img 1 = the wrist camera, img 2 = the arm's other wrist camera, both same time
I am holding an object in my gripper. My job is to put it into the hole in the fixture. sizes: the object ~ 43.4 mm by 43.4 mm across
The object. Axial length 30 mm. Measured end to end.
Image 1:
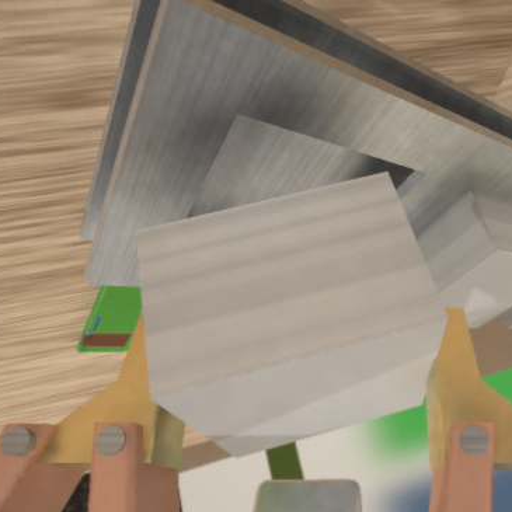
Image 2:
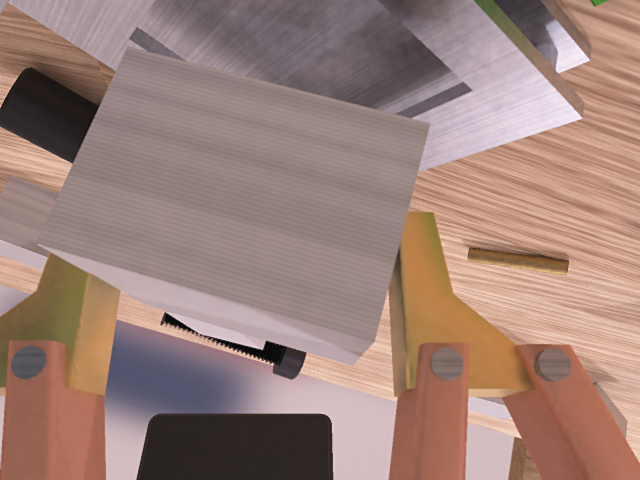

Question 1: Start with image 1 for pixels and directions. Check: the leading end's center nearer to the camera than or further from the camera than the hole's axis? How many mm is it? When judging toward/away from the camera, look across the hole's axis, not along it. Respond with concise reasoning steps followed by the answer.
Image 1: leading end at [287, 271], hole at [293, 219]
Image 2: leading end at [285, 154], hole at [287, 62]
Let g be the gap along the axis, d the offset away from image 1's camera, and s the offset to the right in image 1
s ≈ -4.3 mm
In image 1 it looks 9.9 mm out along the axis: 0.82 g + 0.58 d + 0.01 s = 9.9
In image 2 it looks 14.3 mm out along the axis: 0.79 g - 0.59 d + 0.17 s = 14.3
Solving: g = 15.5 mm, d = -4.7 mm
Answer: 4.7 mm nearer
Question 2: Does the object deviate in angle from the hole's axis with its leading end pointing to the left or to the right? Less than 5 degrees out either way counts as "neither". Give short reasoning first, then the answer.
Leading end at [287, 271]
30 mm back along its center line: [320, 402]
If it were straight, that would be at [323, 405]
The difference has a component of 1.5 px to the left
At about 5.39 px/mm, that's 1.5 / 5.39 = 0.3 mm
Its tail end leans asin(0.3 / 30) = 1° that way, so its leading end points to the right
Answer: neither
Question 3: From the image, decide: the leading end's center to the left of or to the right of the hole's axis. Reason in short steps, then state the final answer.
Leading end at [287, 271], hole at [293, 219]
Gap along the axis ≈ 15.5 mm
Pushed straight in, it lands at [271, 211]
Its miss has a component of 19.1 px to the left
Scale that way ≈ 4.41 px/mm
Offset = 19.1 / 4.41 = 4.3 mm
Answer: Left
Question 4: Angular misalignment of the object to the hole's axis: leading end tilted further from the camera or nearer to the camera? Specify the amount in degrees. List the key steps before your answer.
If it were straight, the object would be seen about 61° from end-on
It's seen about 55° from end-on
Its tail end leans 61 - 55 = 6° nearer to the camera, so its leading end points further from the camera
Answer: 6 degrees further
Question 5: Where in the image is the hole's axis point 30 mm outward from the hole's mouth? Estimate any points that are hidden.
[326, 334]
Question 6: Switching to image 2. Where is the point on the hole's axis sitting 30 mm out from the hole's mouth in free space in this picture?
[229, 207]
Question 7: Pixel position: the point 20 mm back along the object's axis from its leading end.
[249, 260]
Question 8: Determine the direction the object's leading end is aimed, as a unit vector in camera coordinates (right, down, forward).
[0.28, -0.92, 0.28]
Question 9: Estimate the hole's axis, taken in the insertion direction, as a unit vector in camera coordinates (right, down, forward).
[0.29, -0.88, 0.37]
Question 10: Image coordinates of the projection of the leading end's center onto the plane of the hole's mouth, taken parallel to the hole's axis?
[310, 86]
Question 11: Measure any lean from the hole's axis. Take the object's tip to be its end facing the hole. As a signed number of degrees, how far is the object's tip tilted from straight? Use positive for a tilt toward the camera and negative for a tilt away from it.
+5°
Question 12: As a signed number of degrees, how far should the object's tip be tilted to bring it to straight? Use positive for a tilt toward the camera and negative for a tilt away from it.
-5°
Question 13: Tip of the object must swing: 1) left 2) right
2
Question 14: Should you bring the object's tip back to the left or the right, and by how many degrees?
The right, 2°
